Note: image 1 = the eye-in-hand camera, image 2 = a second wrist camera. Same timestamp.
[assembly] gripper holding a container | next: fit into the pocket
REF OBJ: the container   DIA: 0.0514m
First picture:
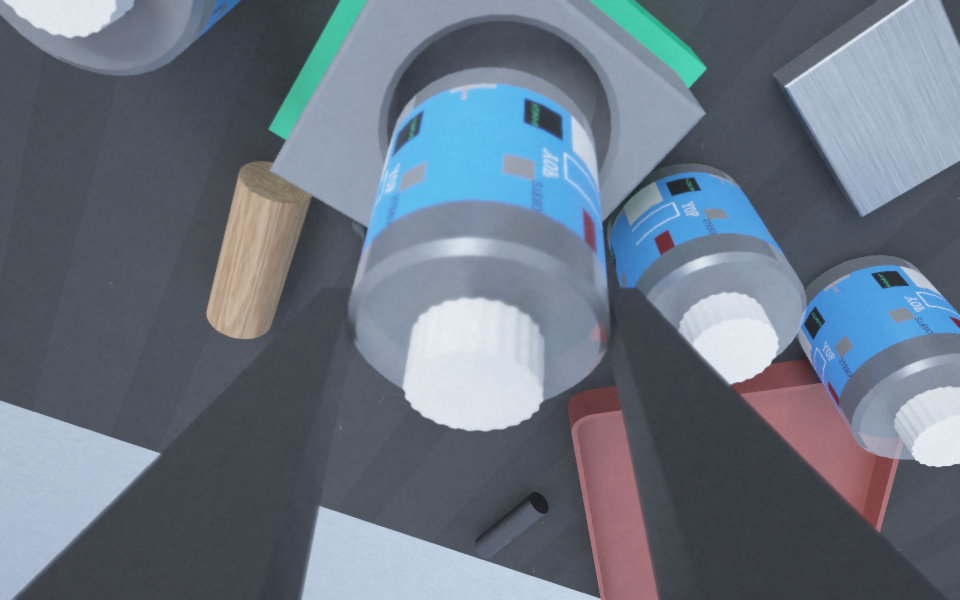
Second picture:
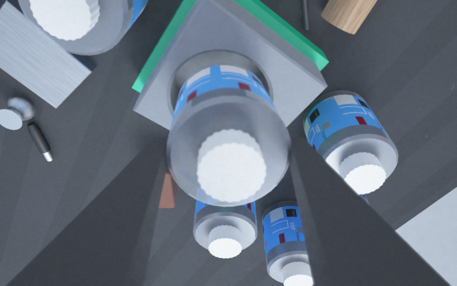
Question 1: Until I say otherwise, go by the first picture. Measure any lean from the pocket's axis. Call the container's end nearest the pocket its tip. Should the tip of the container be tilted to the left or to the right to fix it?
The tip should be tilted to the left.
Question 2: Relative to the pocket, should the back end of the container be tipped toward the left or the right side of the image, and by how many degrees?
Toward the right side, 4 degrees
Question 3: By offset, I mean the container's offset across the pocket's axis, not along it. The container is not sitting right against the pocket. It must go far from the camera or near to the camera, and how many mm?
Near to the camera, by 0.7 mm.
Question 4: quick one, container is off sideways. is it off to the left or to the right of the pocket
to the left
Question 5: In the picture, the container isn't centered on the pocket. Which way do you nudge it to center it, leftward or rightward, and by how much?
Rightward, 1.8 mm
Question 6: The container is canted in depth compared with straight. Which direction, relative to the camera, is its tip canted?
Toward the camera
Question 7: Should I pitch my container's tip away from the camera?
Yes.
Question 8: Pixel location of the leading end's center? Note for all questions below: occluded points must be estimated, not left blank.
(493, 156)
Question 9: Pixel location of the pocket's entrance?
(499, 140)
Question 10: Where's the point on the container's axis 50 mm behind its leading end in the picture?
(480, 302)
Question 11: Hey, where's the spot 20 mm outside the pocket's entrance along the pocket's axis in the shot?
(500, 175)
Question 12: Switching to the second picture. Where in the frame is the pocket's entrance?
(220, 101)
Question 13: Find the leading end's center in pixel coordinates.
(222, 106)
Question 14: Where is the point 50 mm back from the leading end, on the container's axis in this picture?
(228, 146)
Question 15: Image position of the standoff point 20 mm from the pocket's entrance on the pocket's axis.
(219, 119)
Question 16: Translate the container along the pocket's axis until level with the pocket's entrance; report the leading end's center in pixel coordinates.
(222, 99)
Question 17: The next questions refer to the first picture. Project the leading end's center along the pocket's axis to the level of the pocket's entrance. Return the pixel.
(492, 143)
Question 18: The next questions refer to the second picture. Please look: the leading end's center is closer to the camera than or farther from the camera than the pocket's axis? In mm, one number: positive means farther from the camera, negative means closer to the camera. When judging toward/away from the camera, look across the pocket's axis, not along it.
-0.9
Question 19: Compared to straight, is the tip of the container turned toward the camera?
No
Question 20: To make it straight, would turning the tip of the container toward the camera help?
Yes
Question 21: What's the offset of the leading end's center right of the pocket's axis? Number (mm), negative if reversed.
1.7
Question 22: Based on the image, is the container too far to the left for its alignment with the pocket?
No
